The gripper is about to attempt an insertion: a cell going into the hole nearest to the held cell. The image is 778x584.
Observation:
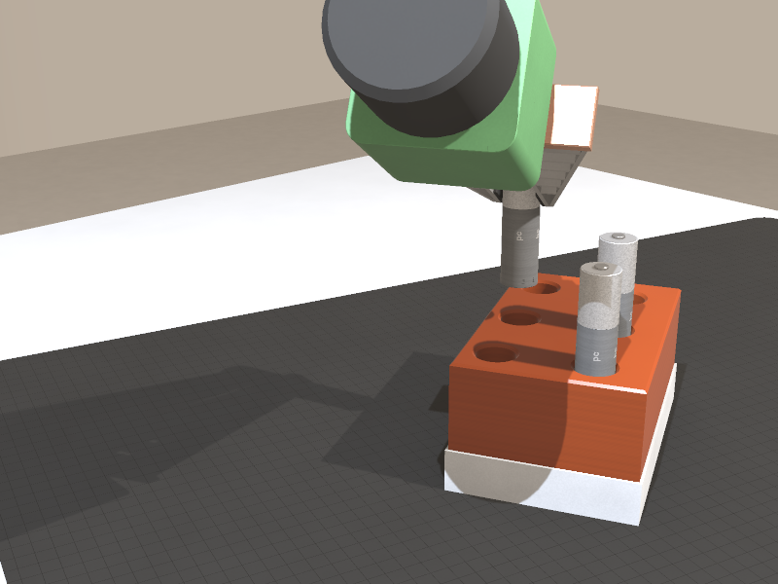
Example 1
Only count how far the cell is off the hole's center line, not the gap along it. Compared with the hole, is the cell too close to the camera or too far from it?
Too close

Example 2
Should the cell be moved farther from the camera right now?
Yes

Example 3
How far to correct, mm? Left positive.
-1.1 mm

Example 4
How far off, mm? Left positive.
1.1 mm
